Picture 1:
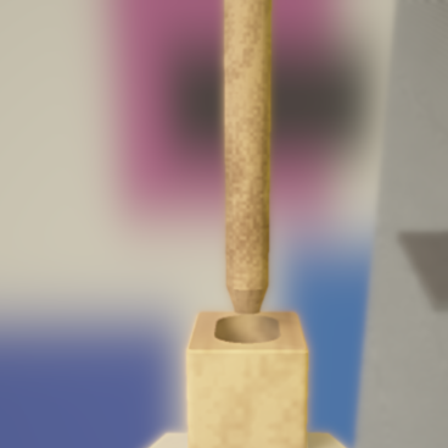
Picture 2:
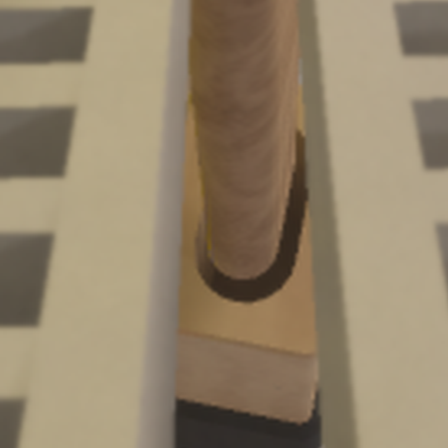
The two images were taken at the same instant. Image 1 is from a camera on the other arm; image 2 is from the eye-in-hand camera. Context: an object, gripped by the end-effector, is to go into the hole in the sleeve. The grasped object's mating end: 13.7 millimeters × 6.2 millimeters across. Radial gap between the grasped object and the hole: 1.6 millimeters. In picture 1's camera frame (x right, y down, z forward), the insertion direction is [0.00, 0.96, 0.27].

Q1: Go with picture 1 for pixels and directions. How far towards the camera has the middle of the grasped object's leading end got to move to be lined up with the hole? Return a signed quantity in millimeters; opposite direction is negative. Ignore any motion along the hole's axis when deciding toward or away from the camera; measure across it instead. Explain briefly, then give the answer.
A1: Picture 1: leading end at (247, 308), hole at (247, 328)
Picture 2: leading end at (252, 209), hole at (254, 206)
Let g be the gap along the axis, d the offset away from picture 1's camera, and s the offset to the right in picture 1
s ≈ 0.0 mm
In picture 1 it looks 2.9 mm out along the axis: 0.97 g + 0.24 d = 2.9
In picture 2 it looks -0.3 mm out along the axis: 0.24 g - 0.95 d + 0.21 s = -0.3
Solving: g = 2.7 mm, d = 1.0 mm
Final answer: 1.0
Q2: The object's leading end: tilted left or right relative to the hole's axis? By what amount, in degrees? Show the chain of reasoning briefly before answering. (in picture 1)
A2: Leading end at (247, 308)
30 mm back along its center line: (247, 87)
If it were straight, that would be at (247, 87)
The difference has a component of 0.6 px right
At about 7.48 px/mm, that's 0.6 / 7.48 = 0.1 mm
Its tail end leans asin(0.1 / 30) = 0° that way
Final answer: 0°
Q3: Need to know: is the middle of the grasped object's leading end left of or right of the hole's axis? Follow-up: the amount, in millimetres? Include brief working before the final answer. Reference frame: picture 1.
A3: Leading end at (247, 308), hole at (247, 328)
Gap along the axis ≈ 2.8 mm
Pushed straight in, it lands at (247, 326)
Its miss has a component of 0.1 px left
Scale that way ≈ 6.9 px/mm
Offset = 0.1 / 6.9 = 0.0 mm
Final answer: 0.0 mm
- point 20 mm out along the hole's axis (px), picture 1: (247, 186)
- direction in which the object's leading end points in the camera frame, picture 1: [0.00, 0.96, 0.27]
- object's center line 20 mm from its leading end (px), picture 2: (250, 148)
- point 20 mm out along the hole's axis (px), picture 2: (253, 146)
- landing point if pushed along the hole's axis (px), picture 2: (252, 217)
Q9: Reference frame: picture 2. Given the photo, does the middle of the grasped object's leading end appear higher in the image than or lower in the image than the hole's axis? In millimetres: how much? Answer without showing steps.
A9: 1.0 mm lower
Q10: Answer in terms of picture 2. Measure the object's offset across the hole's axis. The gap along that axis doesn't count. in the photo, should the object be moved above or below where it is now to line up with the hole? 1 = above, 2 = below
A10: 1
